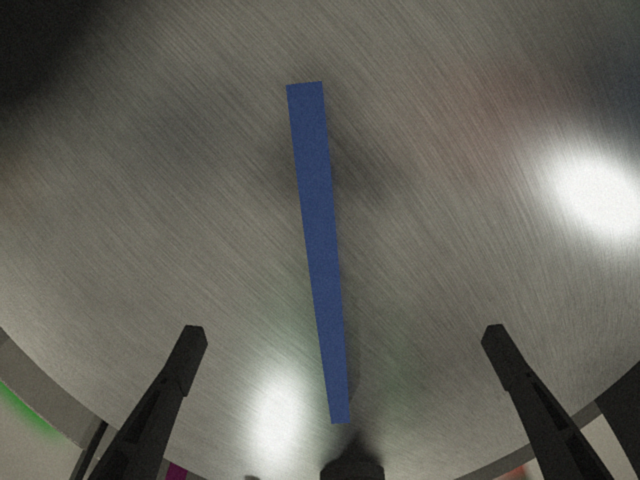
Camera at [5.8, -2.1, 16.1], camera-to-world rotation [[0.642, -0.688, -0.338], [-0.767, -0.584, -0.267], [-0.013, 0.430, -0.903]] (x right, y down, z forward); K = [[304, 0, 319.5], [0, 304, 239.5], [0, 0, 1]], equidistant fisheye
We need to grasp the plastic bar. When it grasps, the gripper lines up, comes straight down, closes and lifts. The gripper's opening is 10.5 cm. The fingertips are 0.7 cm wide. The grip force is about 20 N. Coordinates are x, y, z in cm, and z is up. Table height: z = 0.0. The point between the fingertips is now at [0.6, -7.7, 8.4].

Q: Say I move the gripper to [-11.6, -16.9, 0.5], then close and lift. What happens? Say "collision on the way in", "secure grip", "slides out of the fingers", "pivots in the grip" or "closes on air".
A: secure grip
